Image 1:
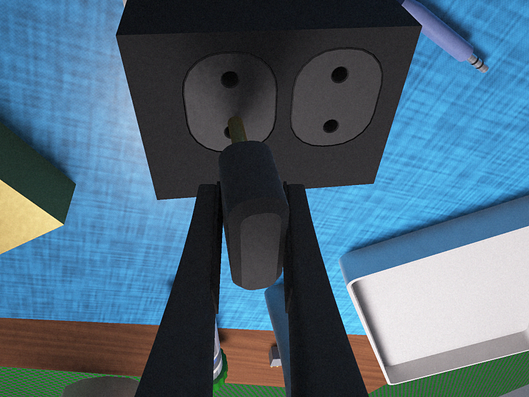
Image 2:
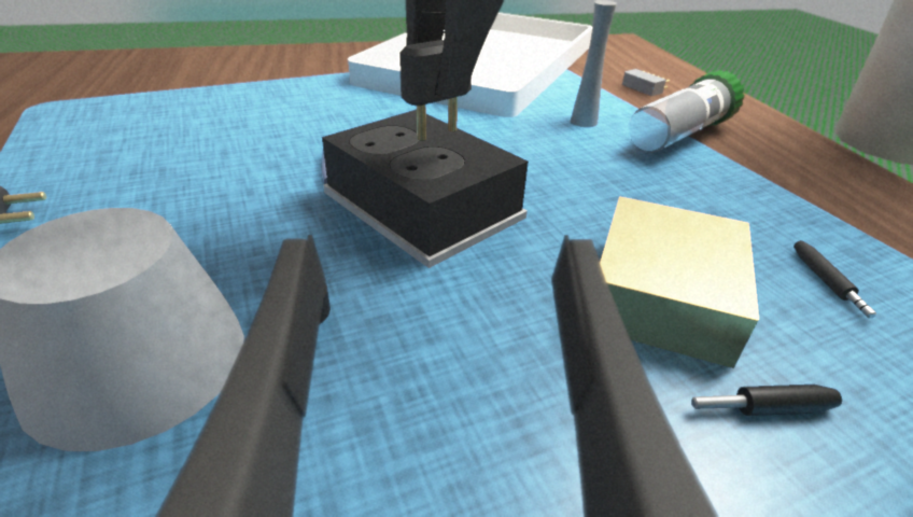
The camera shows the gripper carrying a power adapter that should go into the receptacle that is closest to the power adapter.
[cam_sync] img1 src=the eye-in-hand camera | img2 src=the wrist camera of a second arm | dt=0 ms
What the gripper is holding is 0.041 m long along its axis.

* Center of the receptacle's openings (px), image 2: x=427, y=162

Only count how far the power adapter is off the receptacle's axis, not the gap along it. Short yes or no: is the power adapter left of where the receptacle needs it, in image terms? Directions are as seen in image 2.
No
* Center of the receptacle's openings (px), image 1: x=231, y=107
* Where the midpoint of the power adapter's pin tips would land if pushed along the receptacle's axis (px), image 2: x=437, y=158
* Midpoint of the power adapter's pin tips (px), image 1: x=235, y=146
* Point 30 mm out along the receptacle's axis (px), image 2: x=427, y=100

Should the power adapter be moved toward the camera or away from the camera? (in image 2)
toward the camera

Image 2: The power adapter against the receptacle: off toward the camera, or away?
away
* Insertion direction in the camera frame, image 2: [-0.03, 0.80, 0.60]
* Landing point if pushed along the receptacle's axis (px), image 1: x=232, y=124
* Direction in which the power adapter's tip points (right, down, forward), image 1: [-0.19, -0.73, 0.66]

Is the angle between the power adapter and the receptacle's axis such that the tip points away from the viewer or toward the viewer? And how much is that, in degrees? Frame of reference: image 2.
4° toward

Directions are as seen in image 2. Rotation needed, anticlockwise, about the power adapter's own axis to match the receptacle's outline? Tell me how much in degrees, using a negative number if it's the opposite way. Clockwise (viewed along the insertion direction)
0
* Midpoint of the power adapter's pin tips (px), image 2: x=437, y=135
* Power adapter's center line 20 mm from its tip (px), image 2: x=437, y=91
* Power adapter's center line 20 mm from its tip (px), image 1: x=246, y=193
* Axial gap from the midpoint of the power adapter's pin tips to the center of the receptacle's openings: 11.8 mm
